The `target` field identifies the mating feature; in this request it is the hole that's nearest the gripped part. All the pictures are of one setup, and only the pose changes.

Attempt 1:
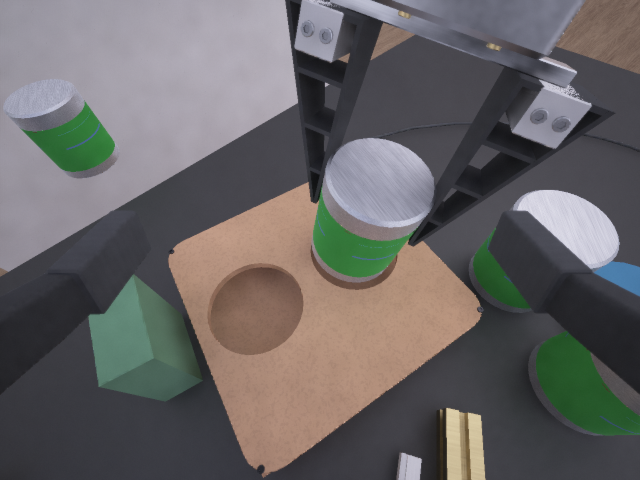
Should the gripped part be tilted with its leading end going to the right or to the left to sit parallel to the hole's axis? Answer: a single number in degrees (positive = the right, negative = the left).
9
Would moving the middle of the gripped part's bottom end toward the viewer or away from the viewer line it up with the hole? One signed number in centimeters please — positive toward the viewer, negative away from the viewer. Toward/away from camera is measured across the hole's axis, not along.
0.06
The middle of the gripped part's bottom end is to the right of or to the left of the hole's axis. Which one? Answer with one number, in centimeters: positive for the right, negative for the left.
-0.21

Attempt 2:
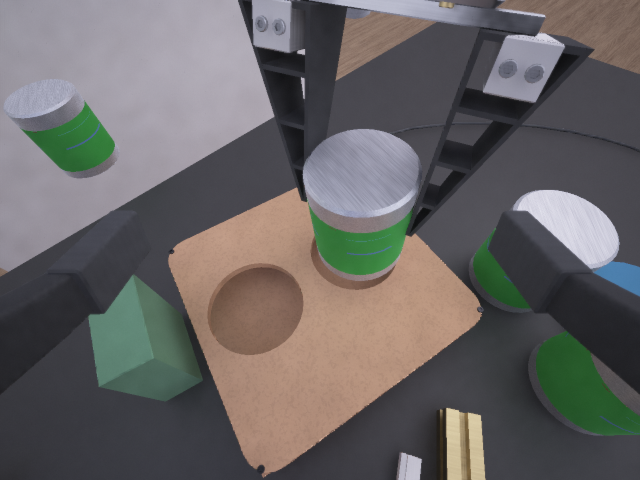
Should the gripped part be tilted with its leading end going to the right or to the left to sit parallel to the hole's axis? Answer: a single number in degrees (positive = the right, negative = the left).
-4
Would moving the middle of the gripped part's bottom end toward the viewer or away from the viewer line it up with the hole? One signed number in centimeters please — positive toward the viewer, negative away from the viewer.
-0.10
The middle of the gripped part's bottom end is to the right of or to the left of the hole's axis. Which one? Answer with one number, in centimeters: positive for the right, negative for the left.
0.31

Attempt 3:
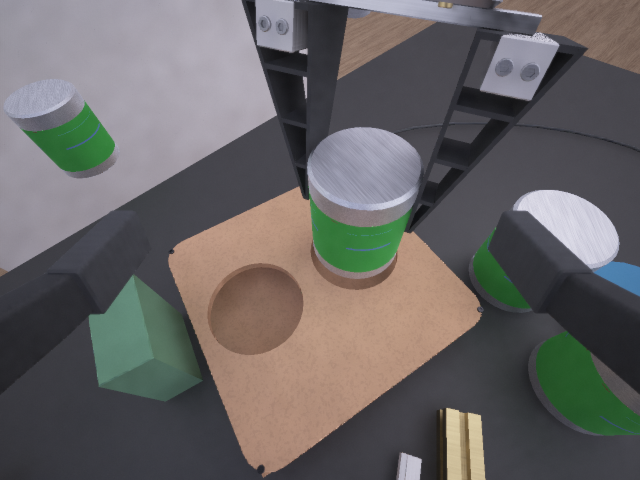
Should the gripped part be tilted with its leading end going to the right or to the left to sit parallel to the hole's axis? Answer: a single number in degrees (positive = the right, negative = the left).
0
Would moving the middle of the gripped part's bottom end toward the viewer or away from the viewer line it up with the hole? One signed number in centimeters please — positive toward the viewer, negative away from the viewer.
0.00
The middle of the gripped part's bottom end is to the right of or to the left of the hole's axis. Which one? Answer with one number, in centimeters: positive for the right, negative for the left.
0.00

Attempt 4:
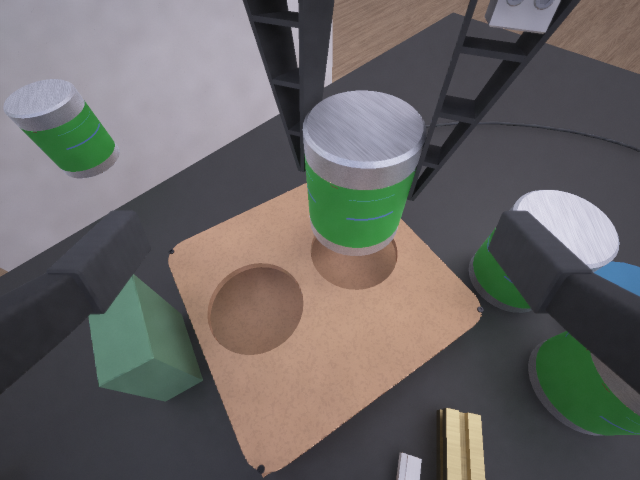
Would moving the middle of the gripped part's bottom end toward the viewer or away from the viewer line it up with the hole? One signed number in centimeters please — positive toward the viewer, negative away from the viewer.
0.70
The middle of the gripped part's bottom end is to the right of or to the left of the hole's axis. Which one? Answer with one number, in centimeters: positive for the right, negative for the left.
-0.27

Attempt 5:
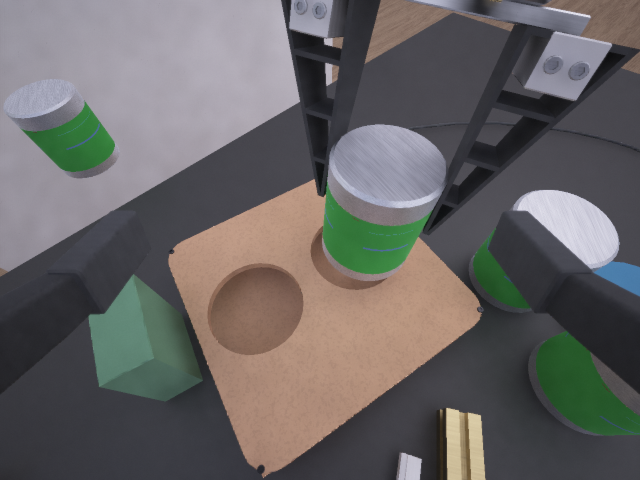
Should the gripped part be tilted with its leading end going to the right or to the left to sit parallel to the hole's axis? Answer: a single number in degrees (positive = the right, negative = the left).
4
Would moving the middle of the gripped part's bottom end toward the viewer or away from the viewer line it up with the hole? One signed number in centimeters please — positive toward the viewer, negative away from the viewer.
-0.26
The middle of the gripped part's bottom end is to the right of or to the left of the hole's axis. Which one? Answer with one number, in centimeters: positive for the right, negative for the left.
0.67

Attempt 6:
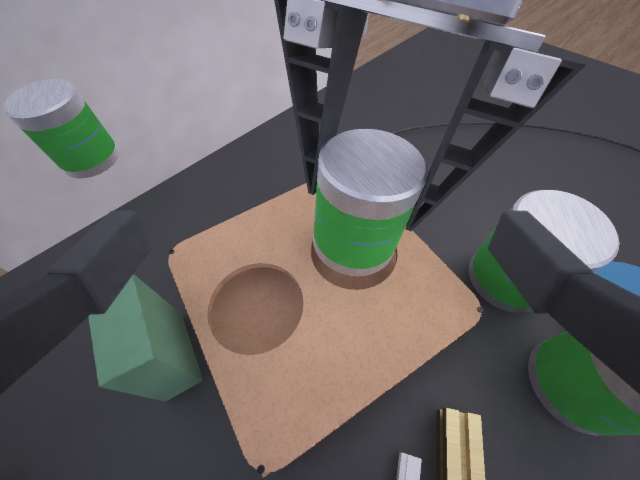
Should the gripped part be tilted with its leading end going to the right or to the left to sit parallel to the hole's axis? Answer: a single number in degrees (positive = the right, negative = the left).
4
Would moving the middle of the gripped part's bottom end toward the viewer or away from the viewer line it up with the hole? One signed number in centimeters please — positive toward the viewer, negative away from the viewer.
0.33
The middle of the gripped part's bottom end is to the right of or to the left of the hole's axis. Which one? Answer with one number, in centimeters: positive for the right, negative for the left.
-0.12

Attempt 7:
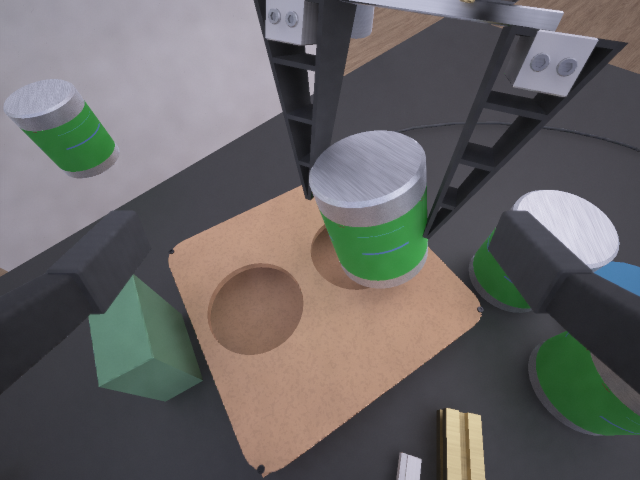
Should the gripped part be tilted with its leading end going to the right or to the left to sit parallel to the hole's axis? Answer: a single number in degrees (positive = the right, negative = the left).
-16
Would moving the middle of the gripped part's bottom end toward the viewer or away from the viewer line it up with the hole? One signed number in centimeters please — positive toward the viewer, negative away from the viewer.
-0.55
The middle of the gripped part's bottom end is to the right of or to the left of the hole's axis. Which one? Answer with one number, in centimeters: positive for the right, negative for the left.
2.01

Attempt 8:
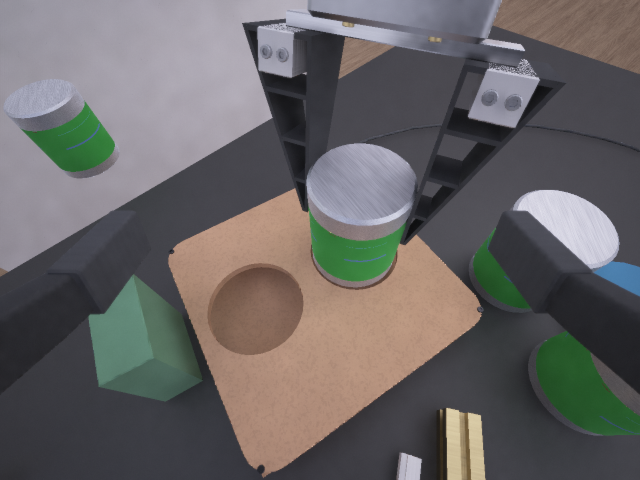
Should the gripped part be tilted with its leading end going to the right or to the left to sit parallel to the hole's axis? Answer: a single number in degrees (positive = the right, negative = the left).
0
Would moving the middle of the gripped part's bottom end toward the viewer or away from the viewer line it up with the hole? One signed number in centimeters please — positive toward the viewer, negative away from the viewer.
-0.18
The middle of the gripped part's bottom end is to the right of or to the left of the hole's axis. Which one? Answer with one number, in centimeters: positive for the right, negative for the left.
-0.07
